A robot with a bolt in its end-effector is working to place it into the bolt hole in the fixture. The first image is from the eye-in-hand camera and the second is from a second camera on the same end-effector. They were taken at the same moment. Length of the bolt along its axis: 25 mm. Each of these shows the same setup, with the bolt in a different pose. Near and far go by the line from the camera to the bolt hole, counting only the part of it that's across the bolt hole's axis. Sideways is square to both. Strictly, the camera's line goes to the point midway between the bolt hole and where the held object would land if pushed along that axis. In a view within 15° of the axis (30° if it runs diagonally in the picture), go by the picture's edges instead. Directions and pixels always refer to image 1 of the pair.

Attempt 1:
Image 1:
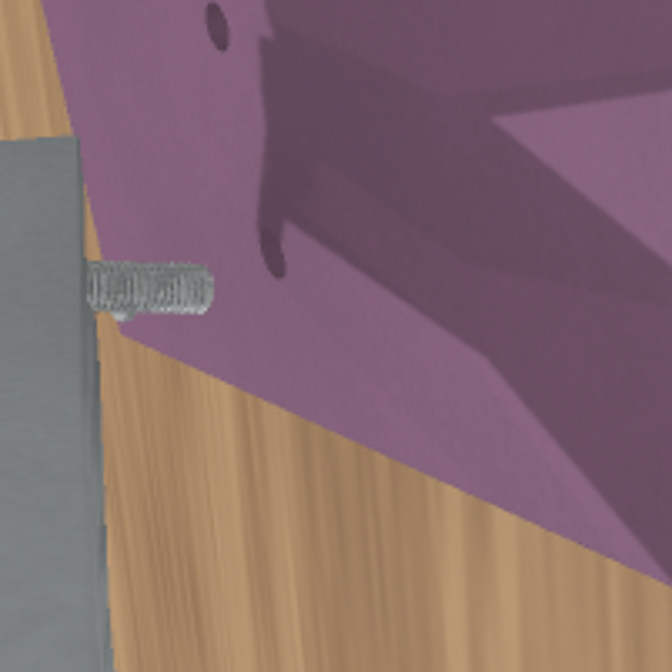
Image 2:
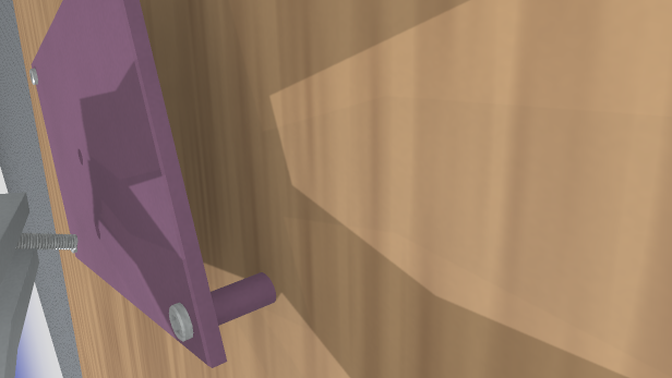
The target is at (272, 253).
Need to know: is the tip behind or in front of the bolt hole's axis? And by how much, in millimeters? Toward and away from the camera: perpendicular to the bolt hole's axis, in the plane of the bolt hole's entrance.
3.1 mm behind
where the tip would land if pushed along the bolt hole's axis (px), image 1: (261, 268)

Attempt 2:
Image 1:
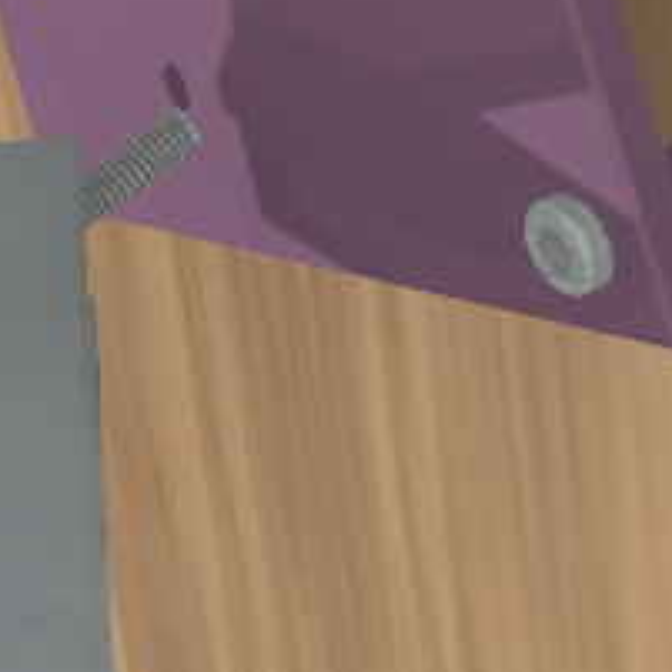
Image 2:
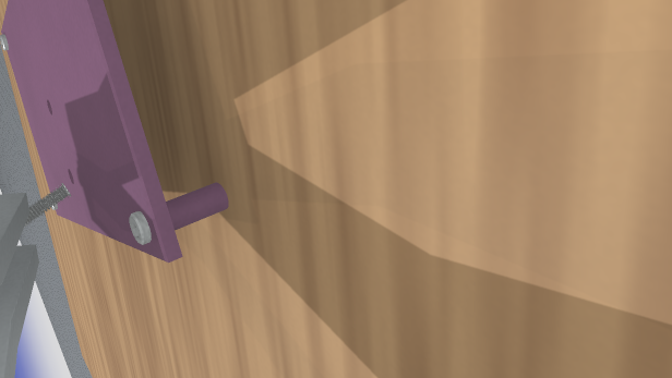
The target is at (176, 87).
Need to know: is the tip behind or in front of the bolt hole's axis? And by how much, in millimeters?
8.0 mm in front
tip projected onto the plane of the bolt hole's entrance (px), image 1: (225, 112)

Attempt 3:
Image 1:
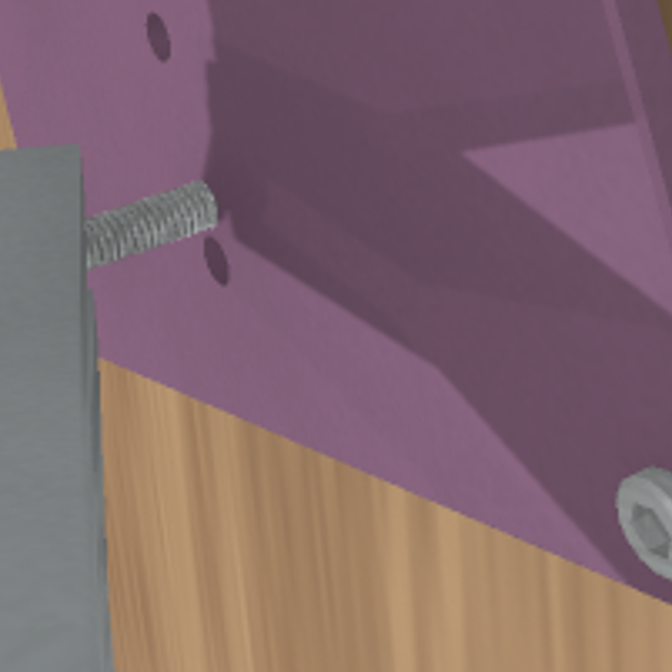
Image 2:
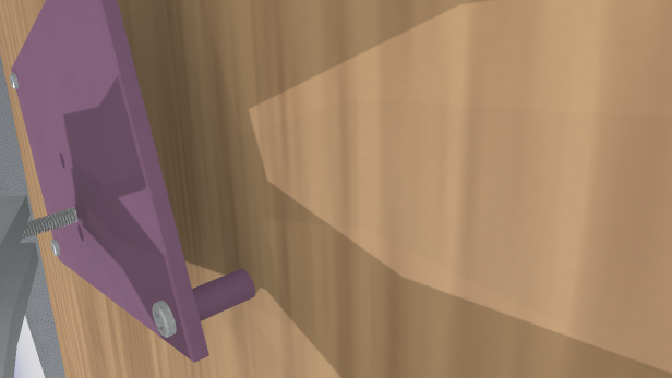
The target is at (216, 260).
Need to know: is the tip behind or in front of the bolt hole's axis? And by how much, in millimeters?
3.4 mm in front
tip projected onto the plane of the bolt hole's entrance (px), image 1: (212, 201)

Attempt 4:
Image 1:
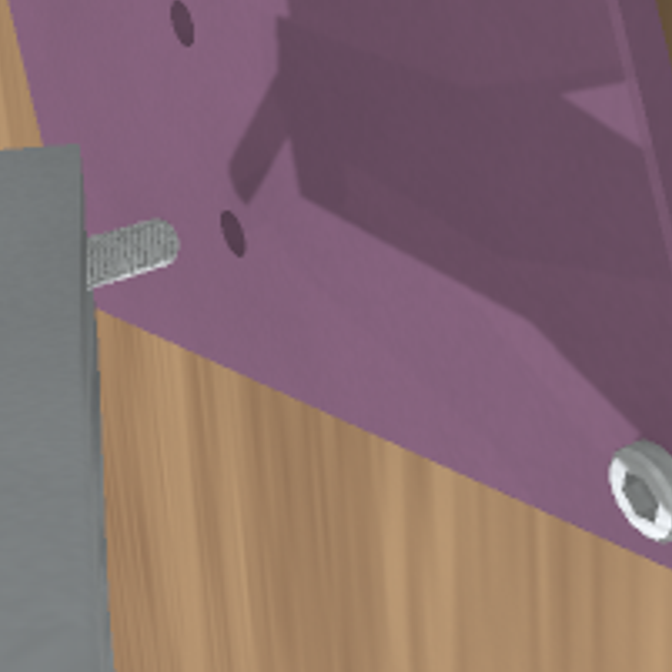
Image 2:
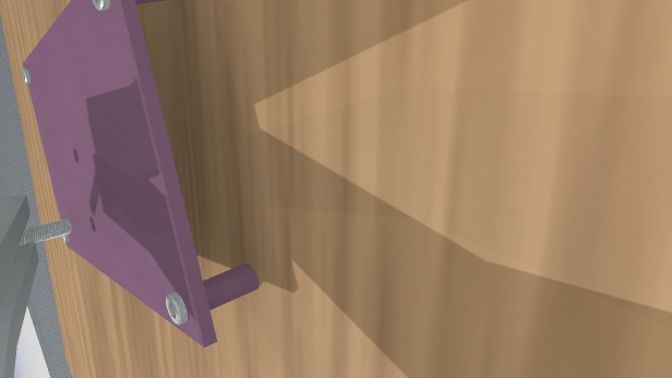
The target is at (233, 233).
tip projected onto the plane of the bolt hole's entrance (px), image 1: (229, 217)
